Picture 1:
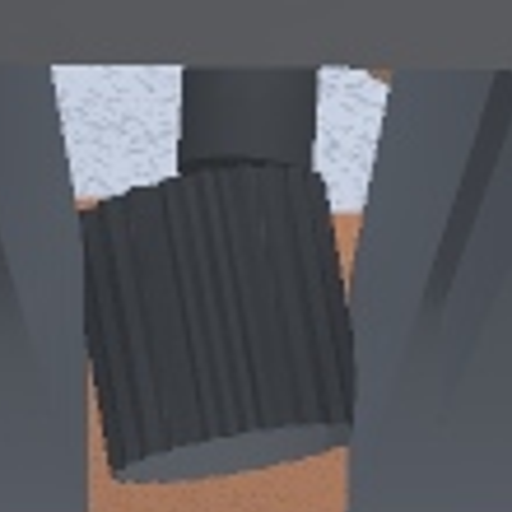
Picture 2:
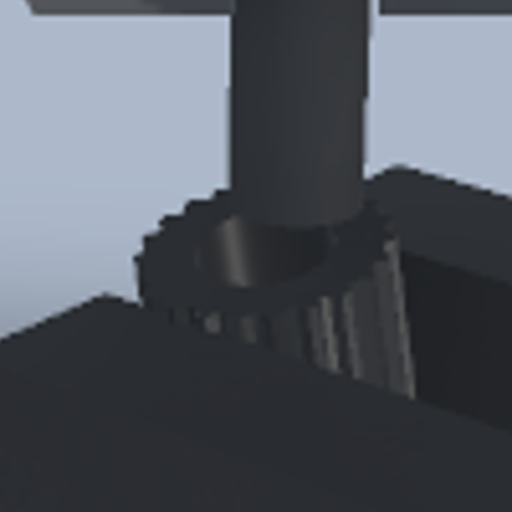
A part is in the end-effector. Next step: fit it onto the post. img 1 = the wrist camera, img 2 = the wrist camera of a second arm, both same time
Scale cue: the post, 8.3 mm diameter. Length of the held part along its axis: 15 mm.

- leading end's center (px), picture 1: [195, 206]
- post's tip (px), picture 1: [244, 175]
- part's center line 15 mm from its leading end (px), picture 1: [239, 450]
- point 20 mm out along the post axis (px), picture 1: [223, 505]
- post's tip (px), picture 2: [295, 203]
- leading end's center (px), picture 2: [264, 246]
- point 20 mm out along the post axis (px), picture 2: [286, 497]
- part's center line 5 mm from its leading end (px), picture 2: [275, 315]
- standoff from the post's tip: 2.1 mm
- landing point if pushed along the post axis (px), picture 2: [265, 214]
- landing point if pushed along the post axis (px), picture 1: [198, 172]
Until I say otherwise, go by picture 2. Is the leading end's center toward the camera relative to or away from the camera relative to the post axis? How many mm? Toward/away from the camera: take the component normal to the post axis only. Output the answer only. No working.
toward, 2.2 mm
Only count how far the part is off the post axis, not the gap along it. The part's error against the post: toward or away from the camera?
Toward
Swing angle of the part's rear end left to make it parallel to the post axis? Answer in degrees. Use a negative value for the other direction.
9
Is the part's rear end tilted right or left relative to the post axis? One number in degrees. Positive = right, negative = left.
9
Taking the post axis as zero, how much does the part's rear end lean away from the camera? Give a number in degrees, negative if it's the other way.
11
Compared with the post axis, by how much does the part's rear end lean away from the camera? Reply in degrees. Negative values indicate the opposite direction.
11
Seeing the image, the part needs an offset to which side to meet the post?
The right
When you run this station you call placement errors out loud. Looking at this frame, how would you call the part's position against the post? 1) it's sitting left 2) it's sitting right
1
